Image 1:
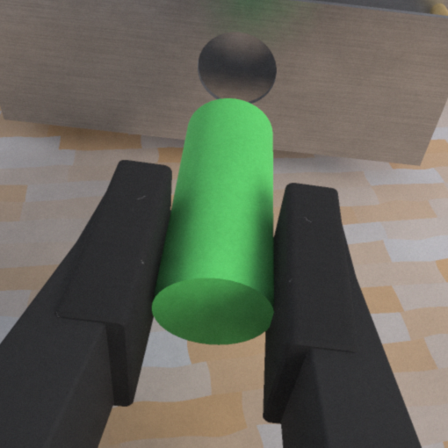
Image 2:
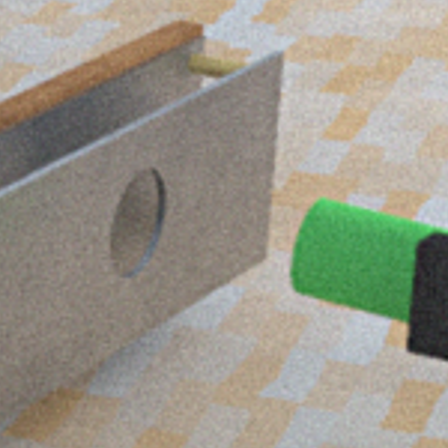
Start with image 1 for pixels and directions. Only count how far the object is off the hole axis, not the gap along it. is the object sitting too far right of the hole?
yes

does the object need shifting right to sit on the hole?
no

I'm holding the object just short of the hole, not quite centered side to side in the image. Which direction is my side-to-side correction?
Leftward.

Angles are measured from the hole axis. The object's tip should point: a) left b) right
b

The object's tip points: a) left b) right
a

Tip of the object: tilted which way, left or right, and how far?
3° to the left

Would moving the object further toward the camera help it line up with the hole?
No

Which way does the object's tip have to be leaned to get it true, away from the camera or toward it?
Away
